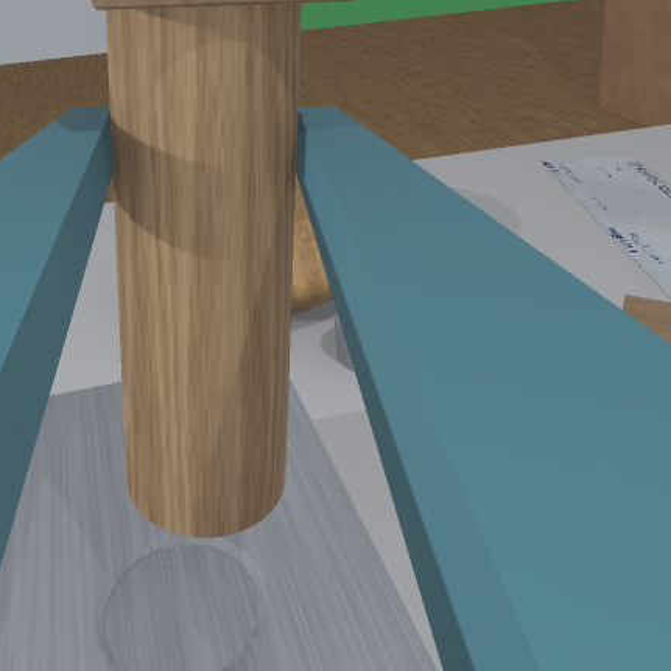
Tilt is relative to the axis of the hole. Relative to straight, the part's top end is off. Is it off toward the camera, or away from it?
toward

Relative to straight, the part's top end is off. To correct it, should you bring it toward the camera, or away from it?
away

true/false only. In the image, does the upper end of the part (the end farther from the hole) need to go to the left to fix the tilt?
true

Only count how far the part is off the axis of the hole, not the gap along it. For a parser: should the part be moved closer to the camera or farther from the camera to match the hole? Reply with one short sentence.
It should be moved closer to the camera.

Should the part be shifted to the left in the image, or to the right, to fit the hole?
It should be shifted to the left.
